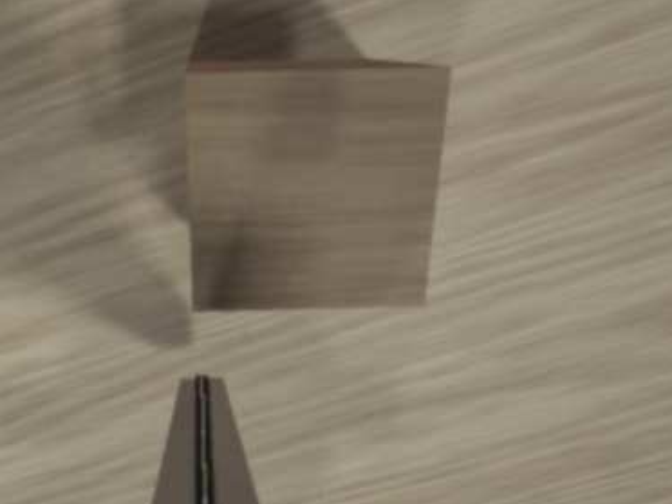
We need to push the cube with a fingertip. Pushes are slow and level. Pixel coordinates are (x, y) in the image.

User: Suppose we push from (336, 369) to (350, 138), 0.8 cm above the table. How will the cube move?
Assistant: It slides, and turns counterclockwise by about 35° (seen from above).
